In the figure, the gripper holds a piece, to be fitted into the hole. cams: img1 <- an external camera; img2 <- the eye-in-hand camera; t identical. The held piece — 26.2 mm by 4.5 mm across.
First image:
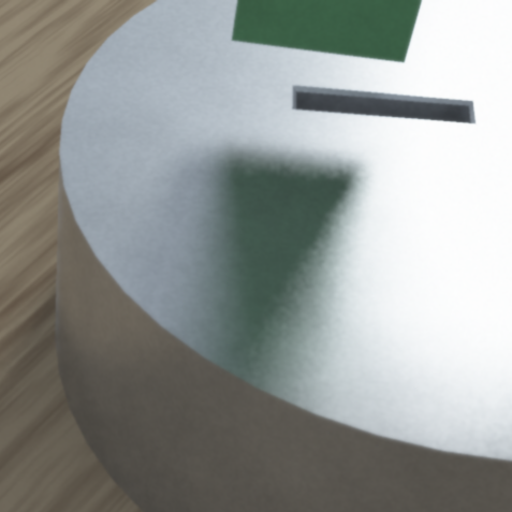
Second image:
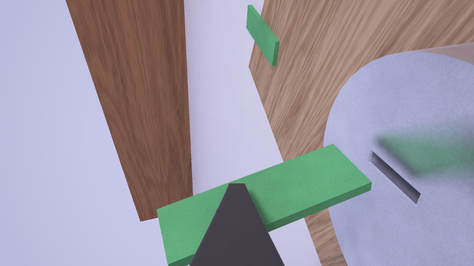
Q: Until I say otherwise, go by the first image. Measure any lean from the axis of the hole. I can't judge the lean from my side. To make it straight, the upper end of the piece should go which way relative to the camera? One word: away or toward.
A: away
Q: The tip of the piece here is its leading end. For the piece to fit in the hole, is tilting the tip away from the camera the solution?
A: No
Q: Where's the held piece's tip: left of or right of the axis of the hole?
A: left
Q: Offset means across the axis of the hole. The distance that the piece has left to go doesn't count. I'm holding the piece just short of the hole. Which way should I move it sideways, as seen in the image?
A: Right.
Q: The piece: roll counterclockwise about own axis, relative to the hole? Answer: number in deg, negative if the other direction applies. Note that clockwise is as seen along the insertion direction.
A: -2
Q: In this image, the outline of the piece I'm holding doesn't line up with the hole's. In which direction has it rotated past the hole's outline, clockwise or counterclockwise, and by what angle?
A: Clockwise, 2°.
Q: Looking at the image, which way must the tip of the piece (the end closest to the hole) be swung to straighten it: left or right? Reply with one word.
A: right
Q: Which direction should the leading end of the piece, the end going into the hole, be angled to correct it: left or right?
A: right
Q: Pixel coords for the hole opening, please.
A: (383, 104)
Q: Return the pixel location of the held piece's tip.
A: (318, 42)
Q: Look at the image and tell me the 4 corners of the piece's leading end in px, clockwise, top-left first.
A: (234, 21), (405, 43), (404, 64), (231, 41)
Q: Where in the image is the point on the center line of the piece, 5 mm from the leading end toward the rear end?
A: (324, 17)
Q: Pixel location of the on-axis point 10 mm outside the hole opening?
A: (394, 49)
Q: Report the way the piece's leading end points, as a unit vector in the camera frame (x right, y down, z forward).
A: [-0.03, 0.57, 0.82]
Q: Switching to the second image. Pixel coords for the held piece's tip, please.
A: (351, 165)
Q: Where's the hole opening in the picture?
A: (391, 176)
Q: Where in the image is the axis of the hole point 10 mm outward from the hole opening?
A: (369, 181)
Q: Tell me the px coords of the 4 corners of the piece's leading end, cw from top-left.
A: (333, 143), (372, 181), (371, 190), (333, 151)
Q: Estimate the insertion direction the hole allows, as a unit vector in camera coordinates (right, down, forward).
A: [0.96, -0.17, 0.24]
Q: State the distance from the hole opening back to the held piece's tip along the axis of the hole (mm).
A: 10.4
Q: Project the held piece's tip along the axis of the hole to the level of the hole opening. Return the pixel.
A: (372, 160)
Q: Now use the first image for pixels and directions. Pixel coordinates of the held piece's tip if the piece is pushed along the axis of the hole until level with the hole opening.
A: (309, 100)
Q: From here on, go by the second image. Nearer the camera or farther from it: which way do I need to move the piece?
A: Nearer the camera.
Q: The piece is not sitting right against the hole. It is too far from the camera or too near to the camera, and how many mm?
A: Too far from the camera, by 8.5 mm.
